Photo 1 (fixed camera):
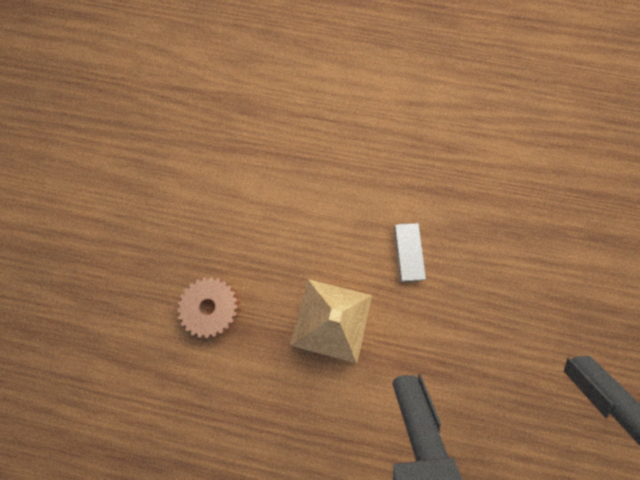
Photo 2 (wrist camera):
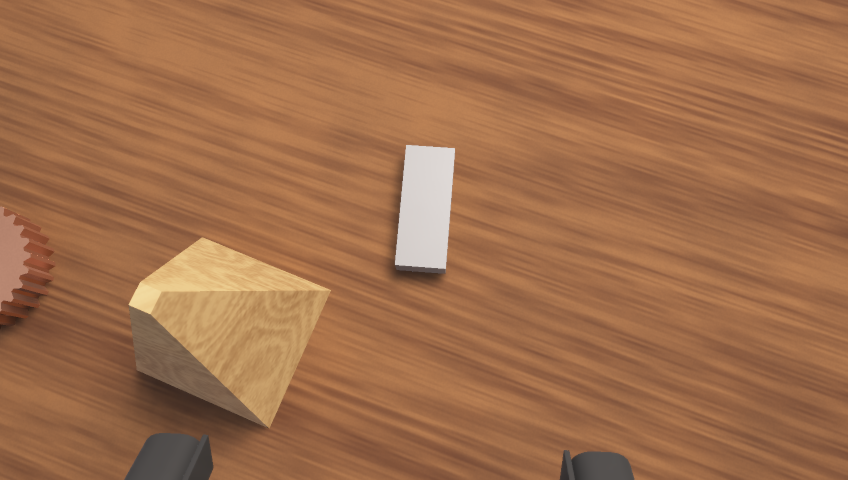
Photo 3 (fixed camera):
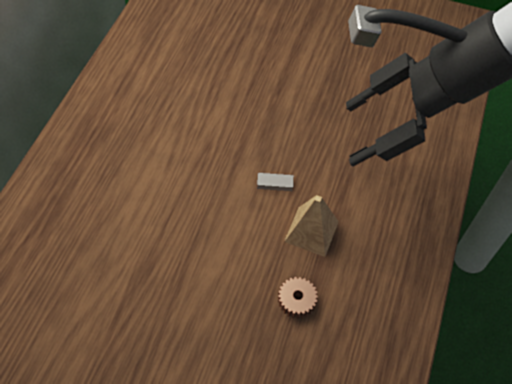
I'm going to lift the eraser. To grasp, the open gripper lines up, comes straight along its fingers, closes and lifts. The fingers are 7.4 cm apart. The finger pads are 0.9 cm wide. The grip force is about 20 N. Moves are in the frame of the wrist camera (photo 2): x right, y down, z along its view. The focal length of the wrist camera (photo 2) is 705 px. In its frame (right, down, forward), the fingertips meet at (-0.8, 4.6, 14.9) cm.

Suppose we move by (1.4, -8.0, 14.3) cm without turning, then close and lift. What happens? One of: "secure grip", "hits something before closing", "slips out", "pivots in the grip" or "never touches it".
secure grip

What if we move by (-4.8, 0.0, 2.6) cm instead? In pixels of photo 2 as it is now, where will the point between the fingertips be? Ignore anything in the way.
(198, 426)
